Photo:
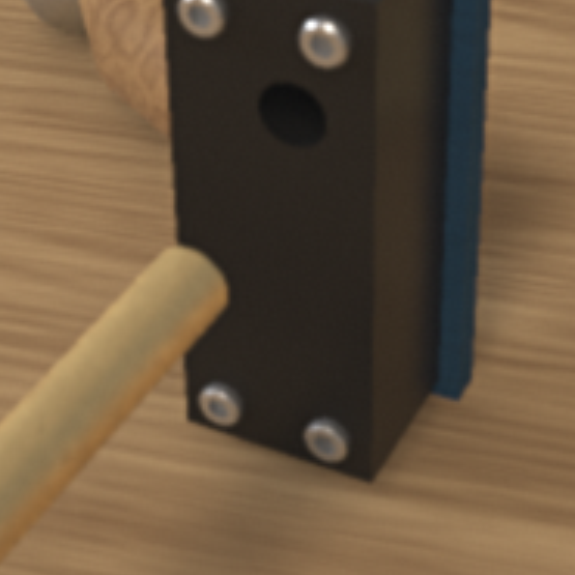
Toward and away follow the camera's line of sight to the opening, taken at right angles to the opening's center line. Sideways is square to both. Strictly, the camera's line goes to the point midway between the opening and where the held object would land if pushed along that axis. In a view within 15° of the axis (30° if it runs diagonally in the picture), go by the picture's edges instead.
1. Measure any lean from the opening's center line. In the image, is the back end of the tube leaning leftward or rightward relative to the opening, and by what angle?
Leftward, 2°

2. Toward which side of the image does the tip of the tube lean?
Right

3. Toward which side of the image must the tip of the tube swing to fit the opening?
Left

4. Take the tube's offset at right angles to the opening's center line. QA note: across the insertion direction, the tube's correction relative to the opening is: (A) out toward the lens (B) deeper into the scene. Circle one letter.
B

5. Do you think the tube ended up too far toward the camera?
Yes

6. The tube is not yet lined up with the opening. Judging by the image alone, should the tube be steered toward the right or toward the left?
Toward the left

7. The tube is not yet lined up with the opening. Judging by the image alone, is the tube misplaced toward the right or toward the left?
Toward the right

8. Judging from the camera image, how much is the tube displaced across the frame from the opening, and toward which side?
3.3 mm toward the right
